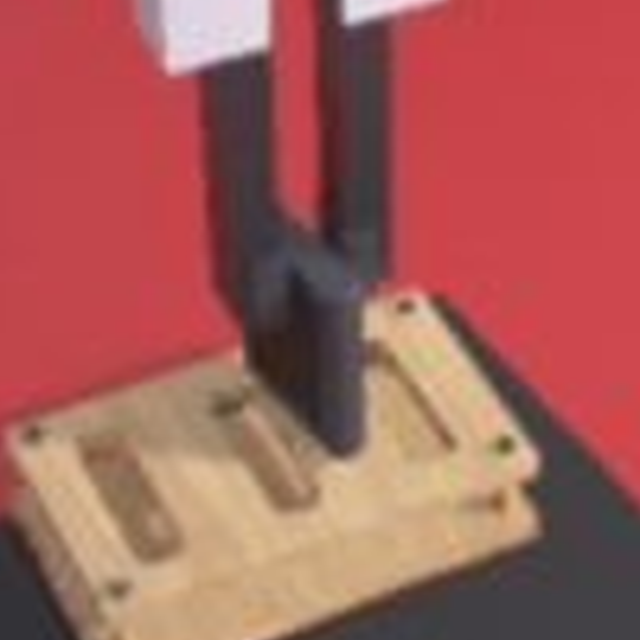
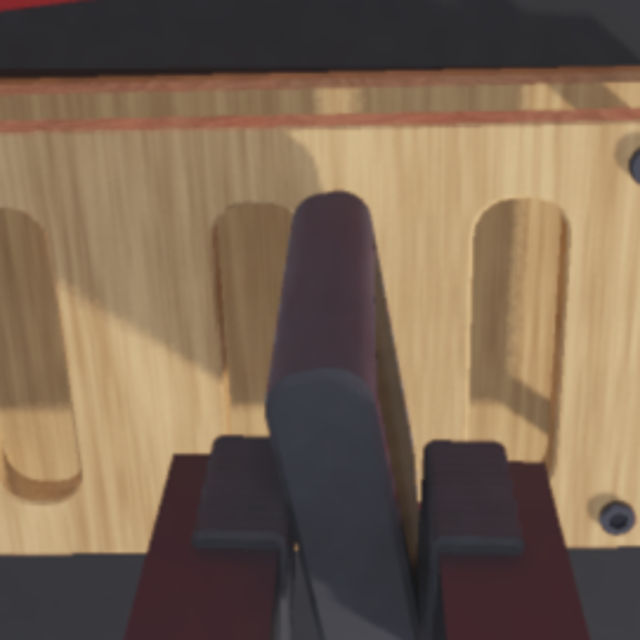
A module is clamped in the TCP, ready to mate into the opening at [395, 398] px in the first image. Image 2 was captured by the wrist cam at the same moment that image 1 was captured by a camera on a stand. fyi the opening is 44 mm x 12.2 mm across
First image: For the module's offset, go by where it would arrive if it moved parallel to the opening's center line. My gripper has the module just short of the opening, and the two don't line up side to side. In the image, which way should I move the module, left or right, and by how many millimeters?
Right, 21.2 mm
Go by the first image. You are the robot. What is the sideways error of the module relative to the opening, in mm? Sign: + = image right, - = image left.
-21.2 mm
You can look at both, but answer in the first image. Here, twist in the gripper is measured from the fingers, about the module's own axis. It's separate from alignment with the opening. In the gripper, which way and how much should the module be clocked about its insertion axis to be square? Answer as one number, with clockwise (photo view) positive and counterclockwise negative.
12°
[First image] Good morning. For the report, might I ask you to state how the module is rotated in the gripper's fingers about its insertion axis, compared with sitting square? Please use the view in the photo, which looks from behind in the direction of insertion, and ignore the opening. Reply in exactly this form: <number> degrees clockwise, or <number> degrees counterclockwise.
12 degrees counterclockwise
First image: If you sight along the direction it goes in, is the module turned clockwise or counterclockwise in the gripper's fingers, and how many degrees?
Counterclockwise, 12 degrees
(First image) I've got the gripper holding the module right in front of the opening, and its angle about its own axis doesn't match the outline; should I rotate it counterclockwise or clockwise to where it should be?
Rotate it 9° clockwise.
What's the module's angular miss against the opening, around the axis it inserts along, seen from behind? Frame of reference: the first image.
9 degrees counterclockwise
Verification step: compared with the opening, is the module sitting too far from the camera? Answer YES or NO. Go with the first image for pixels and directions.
NO
